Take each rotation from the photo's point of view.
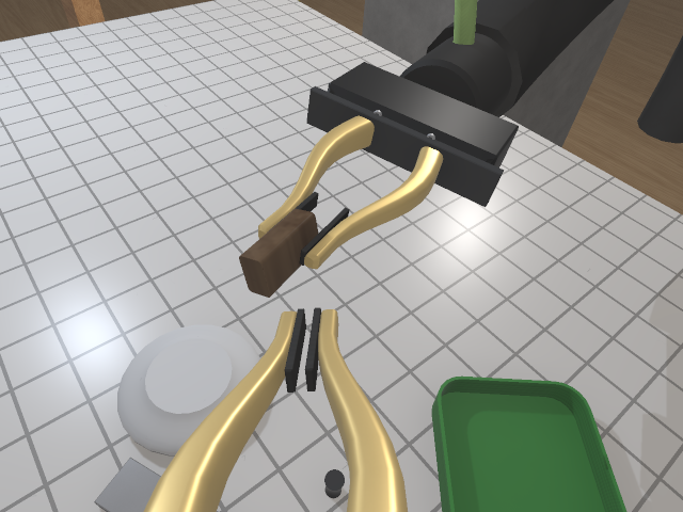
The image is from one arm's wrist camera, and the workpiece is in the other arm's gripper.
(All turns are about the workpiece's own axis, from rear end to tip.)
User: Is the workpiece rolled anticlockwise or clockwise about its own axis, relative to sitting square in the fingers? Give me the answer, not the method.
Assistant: anticlockwise
